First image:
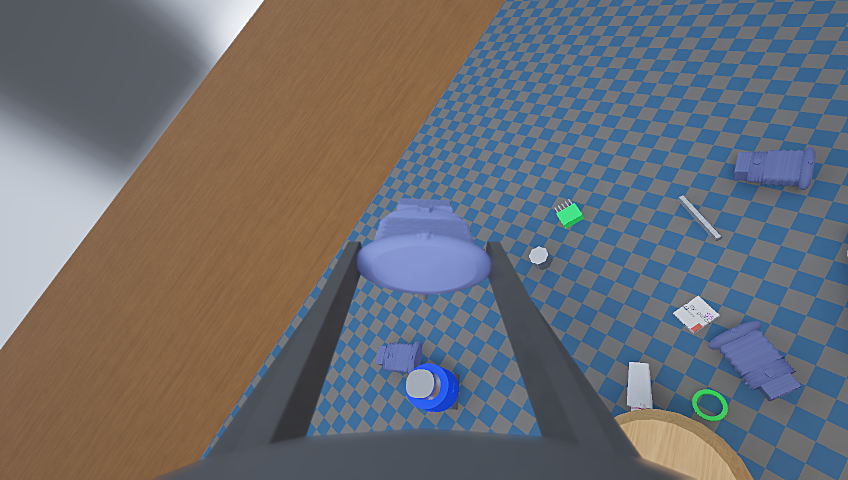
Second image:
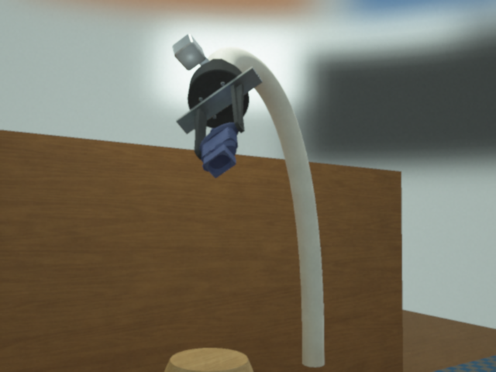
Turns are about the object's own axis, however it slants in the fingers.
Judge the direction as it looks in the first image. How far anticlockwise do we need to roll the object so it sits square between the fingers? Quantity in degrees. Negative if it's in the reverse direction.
2
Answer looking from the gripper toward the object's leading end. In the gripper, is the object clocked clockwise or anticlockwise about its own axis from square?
Clockwise
